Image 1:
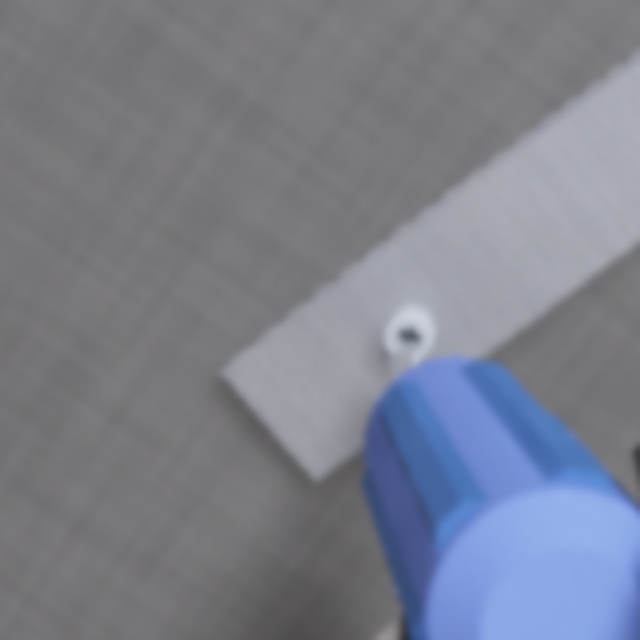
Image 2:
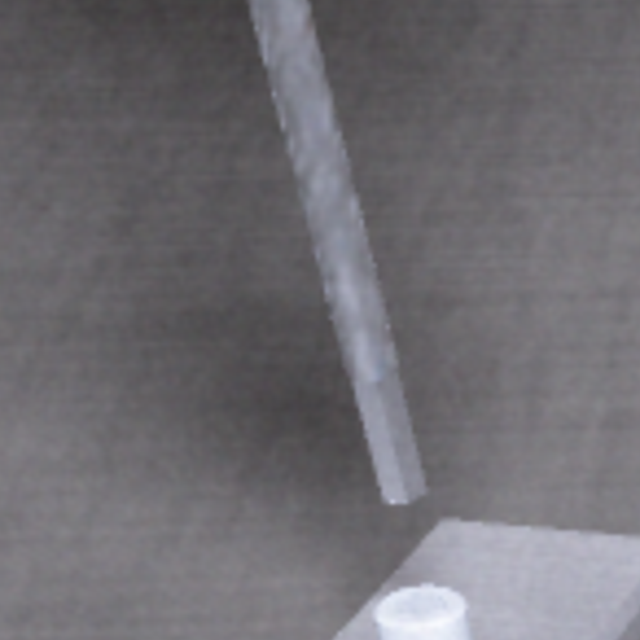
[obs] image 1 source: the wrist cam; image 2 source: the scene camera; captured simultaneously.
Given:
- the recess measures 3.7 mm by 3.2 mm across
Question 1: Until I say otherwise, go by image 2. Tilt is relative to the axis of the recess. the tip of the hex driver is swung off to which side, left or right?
right

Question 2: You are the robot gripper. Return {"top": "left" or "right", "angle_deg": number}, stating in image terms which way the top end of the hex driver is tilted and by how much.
{"top": "left", "angle_deg": 4.6}

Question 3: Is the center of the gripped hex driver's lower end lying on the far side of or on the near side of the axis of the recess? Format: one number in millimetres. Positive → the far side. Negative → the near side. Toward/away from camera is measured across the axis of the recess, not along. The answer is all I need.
0.5

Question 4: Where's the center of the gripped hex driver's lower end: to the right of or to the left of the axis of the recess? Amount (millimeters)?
0.2 mm right

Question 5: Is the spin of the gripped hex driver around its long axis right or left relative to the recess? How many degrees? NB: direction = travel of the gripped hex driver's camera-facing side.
Can't tell exactly from this view: somewhere between 17.0° left and 18.0° right. A closer look or another angle would help.

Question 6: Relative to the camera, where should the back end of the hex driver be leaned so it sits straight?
Away from the camera

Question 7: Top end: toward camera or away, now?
toward
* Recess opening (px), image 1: (408, 339)
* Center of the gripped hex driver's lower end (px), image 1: (402, 361)
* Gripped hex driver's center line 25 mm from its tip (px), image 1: (425, 399)
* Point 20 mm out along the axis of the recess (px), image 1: (399, 388)
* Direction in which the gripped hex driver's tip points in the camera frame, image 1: [-0.16, -0.27, 0.95]
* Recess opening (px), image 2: (419, 604)
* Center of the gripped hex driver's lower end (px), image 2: (404, 492)
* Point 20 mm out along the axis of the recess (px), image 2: (376, 328)
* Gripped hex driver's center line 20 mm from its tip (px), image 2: (337, 233)
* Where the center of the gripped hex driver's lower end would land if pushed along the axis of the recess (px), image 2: (421, 600)
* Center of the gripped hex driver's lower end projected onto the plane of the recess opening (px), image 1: (405, 342)
